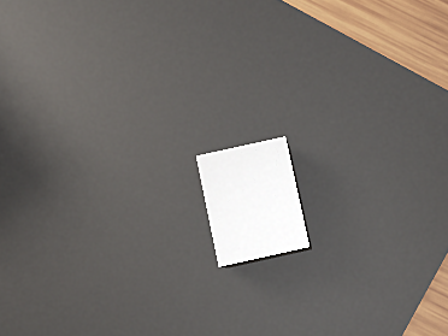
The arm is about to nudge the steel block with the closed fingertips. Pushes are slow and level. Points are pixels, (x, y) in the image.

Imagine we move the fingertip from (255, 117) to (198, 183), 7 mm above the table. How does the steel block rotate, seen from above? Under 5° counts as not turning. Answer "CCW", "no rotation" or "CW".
CCW
